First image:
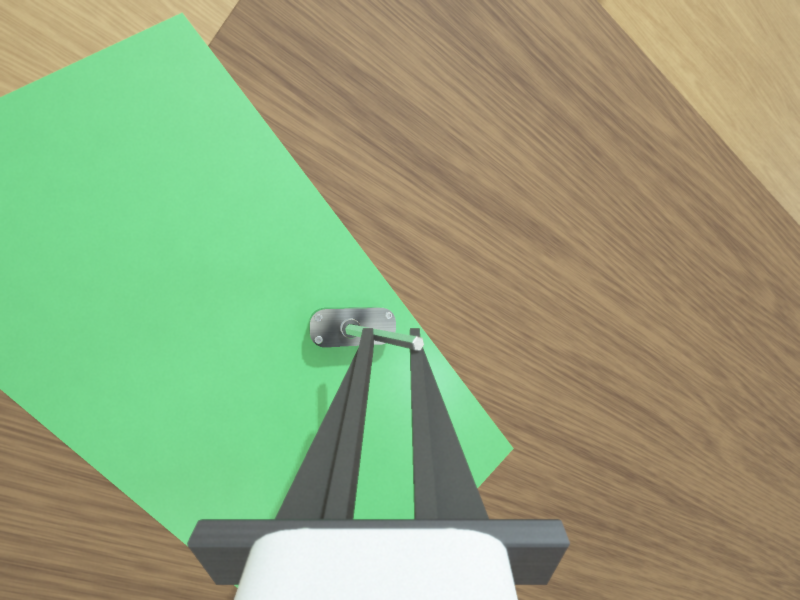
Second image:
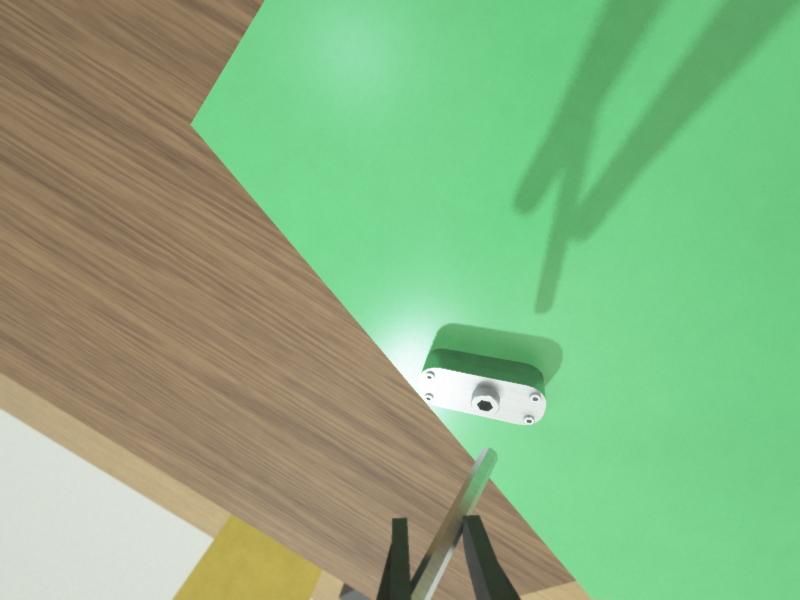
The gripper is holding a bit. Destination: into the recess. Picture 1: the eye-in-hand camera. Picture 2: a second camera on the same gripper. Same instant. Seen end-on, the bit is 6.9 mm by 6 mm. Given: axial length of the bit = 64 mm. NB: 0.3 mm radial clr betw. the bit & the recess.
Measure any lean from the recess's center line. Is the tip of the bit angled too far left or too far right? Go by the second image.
Too far right
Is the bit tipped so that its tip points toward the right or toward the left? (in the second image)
Its tip points toward the right.
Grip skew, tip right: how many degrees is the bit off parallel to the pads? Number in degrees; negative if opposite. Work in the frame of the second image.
+37.3
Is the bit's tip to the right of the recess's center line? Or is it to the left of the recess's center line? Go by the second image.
right
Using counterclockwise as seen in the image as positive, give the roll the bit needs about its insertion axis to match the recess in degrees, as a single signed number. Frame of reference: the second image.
14.8
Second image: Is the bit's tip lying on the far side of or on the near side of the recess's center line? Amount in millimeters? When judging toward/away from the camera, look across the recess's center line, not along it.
2.8 mm to the far side
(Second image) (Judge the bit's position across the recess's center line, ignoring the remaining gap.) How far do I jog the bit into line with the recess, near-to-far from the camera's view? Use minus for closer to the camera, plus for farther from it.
-2.8 mm
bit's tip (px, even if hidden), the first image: (349,329)
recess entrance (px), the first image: (351,328)
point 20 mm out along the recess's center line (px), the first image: (356,332)
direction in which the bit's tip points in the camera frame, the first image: [-0.61, -0.01, 0.80]
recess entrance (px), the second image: (484,405)
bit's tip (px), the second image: (490,452)
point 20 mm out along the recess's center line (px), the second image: (481,443)
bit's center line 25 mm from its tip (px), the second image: (463,506)
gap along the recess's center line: 21.5 mm
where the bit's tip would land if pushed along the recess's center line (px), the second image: (493,411)
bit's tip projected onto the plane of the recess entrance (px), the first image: (344,325)
